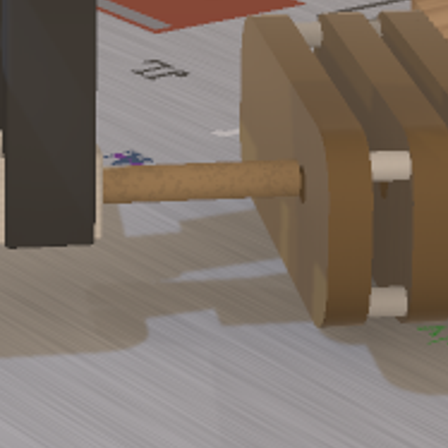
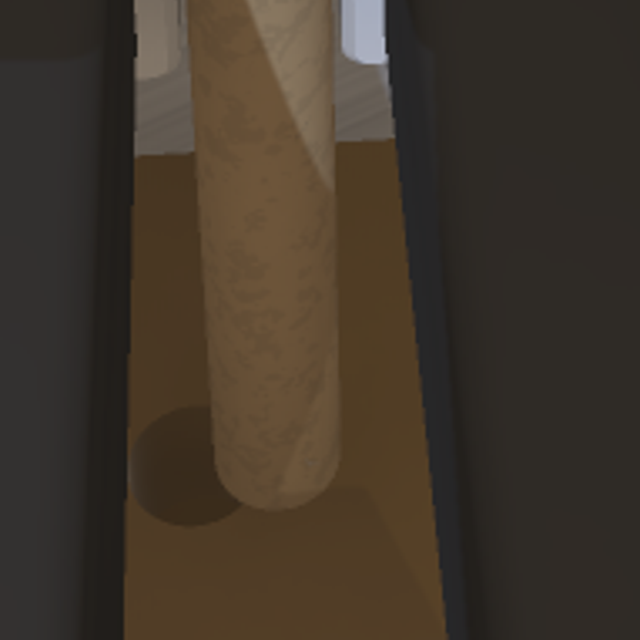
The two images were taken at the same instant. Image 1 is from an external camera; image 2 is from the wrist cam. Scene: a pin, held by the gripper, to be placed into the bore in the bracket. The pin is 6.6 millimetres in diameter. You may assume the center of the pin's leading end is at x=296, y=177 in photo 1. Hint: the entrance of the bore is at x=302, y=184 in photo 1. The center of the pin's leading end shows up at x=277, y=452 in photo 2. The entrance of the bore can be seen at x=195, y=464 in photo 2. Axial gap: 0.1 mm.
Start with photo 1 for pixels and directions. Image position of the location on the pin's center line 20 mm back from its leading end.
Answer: x=187, y=182

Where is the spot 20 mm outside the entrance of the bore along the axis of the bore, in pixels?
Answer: x=192, y=189

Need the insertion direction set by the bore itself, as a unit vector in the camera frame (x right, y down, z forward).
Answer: [0.98, -0.01, 0.17]

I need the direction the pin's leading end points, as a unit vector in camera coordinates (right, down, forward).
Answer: [0.98, -0.01, 0.17]

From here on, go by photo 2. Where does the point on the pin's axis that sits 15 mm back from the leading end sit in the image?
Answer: x=269, y=256

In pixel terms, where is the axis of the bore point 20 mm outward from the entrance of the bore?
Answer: x=176, y=197

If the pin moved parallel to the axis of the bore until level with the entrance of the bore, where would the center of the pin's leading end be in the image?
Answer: x=277, y=454

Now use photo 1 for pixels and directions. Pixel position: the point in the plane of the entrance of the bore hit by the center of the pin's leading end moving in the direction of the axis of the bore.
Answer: x=297, y=177

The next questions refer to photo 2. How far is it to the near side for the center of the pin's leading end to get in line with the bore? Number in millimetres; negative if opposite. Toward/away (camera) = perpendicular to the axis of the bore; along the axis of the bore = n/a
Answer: 0.1

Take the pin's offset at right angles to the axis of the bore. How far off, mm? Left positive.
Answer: -4.3 mm

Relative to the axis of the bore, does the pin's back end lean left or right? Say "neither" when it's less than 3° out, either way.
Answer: neither

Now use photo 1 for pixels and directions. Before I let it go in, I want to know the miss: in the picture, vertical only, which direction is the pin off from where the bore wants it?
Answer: Up

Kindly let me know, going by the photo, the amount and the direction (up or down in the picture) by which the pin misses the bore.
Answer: Up, 1.3 mm
